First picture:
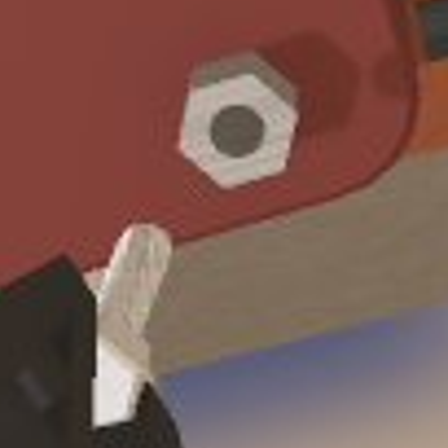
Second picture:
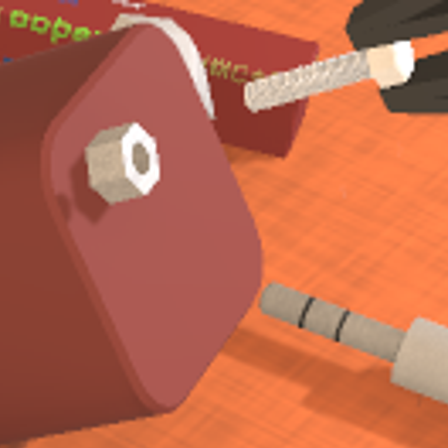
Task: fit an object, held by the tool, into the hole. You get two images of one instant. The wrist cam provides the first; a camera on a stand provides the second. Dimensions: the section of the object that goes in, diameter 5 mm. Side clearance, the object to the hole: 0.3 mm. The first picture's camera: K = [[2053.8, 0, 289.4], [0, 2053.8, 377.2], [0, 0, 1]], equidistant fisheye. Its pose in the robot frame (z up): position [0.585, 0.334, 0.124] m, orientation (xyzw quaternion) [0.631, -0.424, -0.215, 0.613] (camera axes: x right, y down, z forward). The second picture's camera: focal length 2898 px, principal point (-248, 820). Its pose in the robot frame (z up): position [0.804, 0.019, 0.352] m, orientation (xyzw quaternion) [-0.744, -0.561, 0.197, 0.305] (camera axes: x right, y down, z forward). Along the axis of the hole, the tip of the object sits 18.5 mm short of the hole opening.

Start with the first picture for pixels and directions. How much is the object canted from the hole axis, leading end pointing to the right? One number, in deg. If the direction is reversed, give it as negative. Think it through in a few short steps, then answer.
Leading end at (146, 247)
20 mm back along its center line: (105, 343)
If it were straight, that would be at (131, 341)
The difference has a component of 25.1 px to the left
At about 12.19 px/mm, that's 25.1 / 12.19 = 2.1 mm
Its tail end leans asin(2.1 / 20) = 6° that way, so its leading end points to the right
So: +6
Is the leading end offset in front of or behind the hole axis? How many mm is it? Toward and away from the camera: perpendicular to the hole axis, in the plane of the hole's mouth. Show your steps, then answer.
The first picture: leading end at (146, 247), hole at (237, 131)
The second picture: leading end at (250, 97), hole at (140, 158)
Let g be the gap along the axis, d the offset away from the first picture's camera, and s the offset to the right in the first picture
s ≈ -7.3 mm
In the first picture it looks 11.0 mm out along the axis: 0.33 g + 0.94 d + 0.05 s = 11.0
In the second picture it looks 19.7 mm out along the axis: 0.85 g + 0.03 d - 0.52 s = 19.7
Solving: g = 18.5 mm, d = 5.6 mm
So: 5.6 mm behind
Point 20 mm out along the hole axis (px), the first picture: (232, 206)
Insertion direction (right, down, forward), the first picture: [0.00, -0.44, 0.90]
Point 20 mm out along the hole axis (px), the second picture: (242, 132)
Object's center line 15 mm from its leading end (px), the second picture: (332, 73)
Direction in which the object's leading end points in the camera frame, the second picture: [-0.81, 0.12, 0.58]
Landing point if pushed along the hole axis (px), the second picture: (156, 122)
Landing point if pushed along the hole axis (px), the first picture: (158, 175)
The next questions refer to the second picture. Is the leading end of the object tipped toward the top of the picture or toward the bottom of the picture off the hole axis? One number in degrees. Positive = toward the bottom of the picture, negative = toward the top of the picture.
+1
